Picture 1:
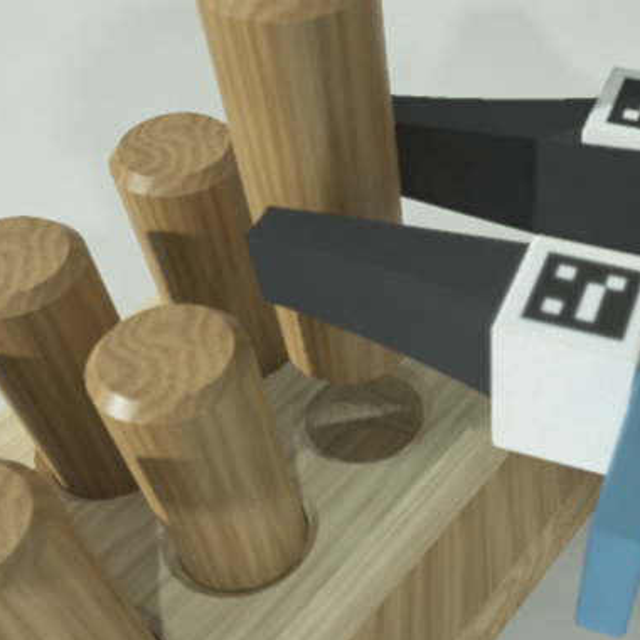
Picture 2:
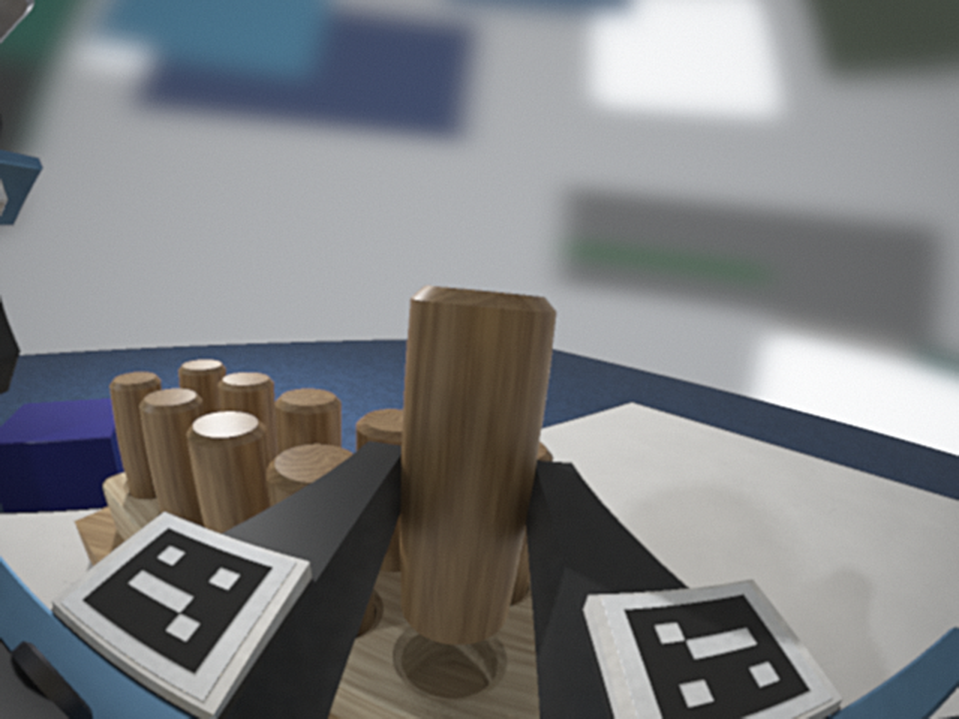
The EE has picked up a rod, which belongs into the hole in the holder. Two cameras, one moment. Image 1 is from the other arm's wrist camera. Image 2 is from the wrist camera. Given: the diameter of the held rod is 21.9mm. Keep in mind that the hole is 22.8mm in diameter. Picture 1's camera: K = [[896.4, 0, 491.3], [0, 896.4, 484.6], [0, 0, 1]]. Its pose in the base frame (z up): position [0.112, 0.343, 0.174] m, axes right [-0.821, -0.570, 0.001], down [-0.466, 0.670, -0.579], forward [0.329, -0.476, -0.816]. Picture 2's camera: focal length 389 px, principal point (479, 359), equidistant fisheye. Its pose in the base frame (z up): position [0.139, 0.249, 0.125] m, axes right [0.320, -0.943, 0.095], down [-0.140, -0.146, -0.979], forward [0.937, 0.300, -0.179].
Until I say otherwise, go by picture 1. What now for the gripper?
It's lined up and straight, so slide it straight in.
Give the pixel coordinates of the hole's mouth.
(363, 408)
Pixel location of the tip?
(351, 344)
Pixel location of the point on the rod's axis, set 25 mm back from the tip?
(330, 227)
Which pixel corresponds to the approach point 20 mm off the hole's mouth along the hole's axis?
(349, 332)
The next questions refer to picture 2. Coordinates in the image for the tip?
(454, 611)
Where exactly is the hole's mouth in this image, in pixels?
(450, 656)
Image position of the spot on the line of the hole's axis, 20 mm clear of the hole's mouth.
(455, 602)
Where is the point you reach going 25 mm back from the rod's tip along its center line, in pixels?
(463, 516)
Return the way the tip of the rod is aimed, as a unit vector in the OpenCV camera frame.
[-0.09, 0.98, 0.18]
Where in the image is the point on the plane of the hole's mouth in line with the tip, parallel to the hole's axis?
(450, 656)
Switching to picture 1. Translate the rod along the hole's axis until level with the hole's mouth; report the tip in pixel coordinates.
(363, 408)
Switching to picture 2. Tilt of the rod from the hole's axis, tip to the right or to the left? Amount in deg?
0°
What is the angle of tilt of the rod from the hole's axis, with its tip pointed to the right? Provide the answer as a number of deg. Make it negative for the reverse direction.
0
